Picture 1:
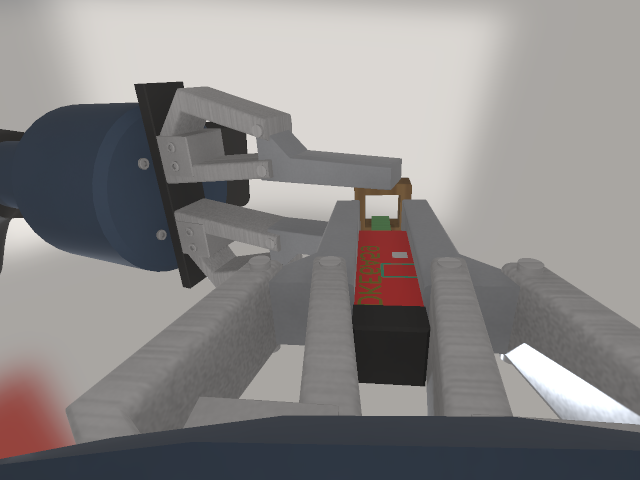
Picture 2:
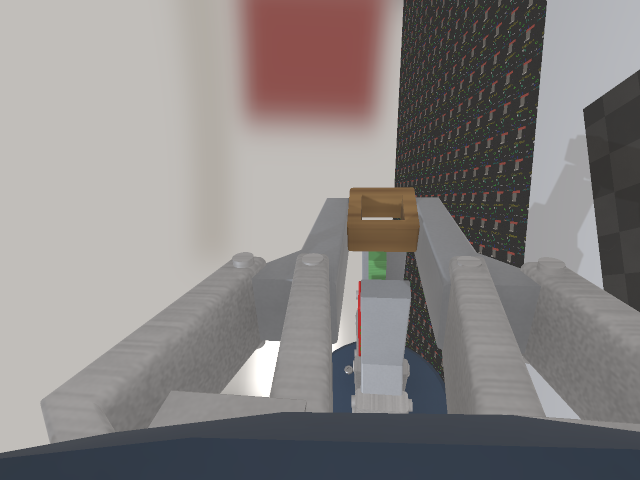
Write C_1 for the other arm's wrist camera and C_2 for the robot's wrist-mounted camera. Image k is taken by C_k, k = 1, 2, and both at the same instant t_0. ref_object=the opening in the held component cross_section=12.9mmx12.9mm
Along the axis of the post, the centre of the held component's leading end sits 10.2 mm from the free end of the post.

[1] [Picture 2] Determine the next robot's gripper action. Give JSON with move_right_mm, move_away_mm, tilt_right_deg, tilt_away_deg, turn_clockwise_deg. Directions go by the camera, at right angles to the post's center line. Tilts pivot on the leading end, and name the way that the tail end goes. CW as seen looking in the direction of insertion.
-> {"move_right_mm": -0.9, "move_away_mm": -1.2, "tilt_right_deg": 0, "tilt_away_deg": 0, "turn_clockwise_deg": 0}
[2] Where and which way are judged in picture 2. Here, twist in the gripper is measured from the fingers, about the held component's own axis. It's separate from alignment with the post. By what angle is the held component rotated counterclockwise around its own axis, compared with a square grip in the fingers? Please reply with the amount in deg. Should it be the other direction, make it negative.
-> 0
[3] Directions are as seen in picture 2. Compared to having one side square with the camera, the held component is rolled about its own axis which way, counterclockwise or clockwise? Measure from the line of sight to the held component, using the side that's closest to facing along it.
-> Counterclockwise
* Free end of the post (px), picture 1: (380, 224)
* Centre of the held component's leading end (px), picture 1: (382, 211)
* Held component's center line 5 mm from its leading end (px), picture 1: (381, 207)
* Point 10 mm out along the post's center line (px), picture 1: (379, 214)
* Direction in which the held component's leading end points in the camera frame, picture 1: [-0.12, 0.41, -0.90]
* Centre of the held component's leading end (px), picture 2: (381, 230)
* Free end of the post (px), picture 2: (377, 254)
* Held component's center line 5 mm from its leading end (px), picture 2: (381, 218)
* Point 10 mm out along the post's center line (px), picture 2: (378, 232)
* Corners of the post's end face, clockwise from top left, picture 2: (368, 248), (386, 248), (386, 261), (368, 260)
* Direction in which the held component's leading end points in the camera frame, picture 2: [0.08, 0.74, 0.67]
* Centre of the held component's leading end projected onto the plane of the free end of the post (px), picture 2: (380, 252)
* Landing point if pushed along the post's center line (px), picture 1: (383, 221)
